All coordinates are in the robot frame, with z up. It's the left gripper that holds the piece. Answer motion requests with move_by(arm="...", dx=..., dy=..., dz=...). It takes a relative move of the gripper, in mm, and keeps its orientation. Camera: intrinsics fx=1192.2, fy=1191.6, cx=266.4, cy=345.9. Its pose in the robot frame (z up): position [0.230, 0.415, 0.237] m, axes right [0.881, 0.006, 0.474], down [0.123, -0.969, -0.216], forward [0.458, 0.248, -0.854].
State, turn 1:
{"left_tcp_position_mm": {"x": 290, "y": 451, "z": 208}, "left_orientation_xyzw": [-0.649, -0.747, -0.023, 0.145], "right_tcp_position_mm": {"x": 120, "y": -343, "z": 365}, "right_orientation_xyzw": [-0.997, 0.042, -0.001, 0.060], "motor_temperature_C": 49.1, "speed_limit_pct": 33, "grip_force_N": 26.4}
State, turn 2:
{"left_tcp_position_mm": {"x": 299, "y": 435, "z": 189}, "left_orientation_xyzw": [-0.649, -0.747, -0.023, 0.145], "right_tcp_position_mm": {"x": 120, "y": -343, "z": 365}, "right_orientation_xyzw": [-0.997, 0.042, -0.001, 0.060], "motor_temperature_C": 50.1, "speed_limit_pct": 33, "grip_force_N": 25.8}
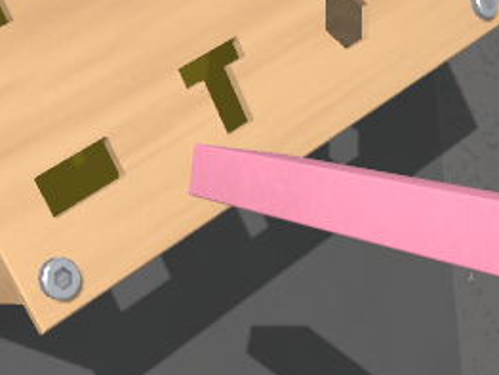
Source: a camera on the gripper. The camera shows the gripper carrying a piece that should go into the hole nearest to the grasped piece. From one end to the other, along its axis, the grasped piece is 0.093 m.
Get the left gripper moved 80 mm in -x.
move_by(arm="left", dx=-80, dy=0, dz=0)
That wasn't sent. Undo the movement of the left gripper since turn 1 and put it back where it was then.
move_by(arm="left", dx=-9, dy=16, dz=19)
